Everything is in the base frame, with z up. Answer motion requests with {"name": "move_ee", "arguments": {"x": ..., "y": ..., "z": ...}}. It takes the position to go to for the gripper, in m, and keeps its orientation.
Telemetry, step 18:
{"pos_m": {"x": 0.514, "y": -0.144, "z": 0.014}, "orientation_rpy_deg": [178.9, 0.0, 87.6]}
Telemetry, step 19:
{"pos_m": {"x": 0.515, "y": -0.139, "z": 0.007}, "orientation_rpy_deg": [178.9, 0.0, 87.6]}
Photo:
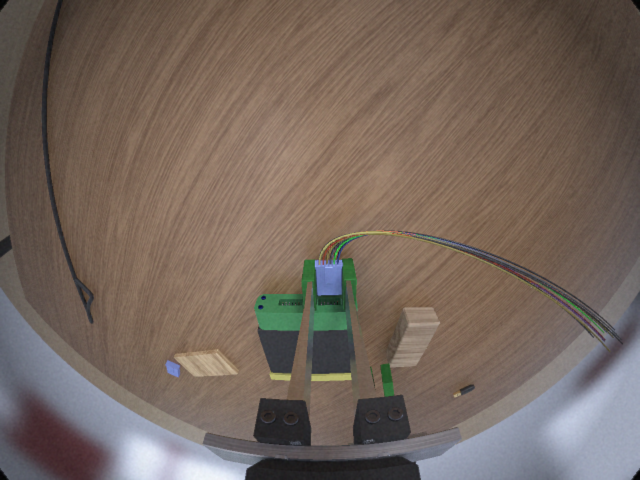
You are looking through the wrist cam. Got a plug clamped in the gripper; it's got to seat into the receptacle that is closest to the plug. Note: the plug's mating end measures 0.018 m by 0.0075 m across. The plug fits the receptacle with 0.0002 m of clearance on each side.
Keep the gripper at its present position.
{"name": "move_ee", "arguments": {"x": 0.515, "y": -0.139, "z": 0.007}}
